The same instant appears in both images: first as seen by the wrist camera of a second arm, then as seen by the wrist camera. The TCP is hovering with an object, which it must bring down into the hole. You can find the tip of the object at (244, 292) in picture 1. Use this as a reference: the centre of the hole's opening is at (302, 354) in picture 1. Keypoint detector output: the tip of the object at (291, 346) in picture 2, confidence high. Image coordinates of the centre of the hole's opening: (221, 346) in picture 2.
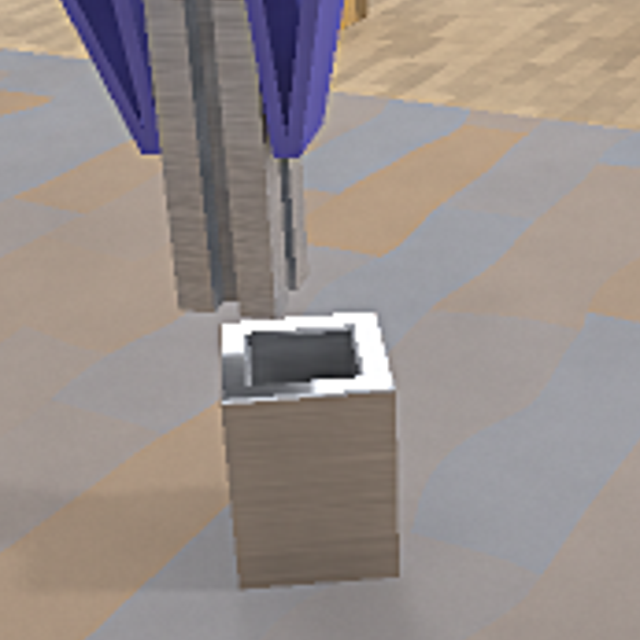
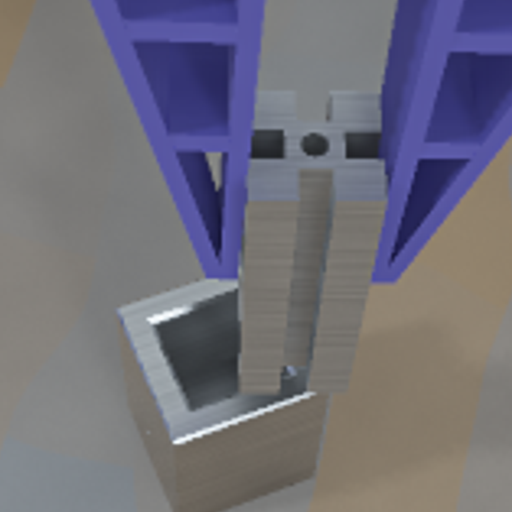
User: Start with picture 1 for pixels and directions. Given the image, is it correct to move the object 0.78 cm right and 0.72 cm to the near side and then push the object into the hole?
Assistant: Not yet. Twist the object 22° counterclockwise, as seen from its rear end. Then make that move, and slide it straight in.

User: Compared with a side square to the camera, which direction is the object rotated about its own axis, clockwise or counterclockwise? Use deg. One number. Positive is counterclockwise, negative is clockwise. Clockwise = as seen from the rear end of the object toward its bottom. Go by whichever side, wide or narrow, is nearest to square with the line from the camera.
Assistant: -22
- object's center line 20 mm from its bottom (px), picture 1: (233, 163)
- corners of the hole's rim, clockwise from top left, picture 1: (247, 334), (350, 326), (360, 375), (251, 384)
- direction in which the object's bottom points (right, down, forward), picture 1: [0.06, 0.84, 0.53]
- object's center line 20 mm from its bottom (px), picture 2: (300, 269)
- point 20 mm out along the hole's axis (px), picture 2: (222, 273)
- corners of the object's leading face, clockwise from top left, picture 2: (237, 300), (342, 300), (347, 393), (239, 393)
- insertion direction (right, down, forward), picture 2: [-0.04, 0.44, 0.90]
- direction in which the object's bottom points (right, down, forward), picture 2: [-0.04, 0.44, 0.90]
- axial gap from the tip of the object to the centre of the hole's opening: 0.72 cm
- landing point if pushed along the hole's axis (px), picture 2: (288, 369)
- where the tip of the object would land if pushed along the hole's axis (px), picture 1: (248, 335)
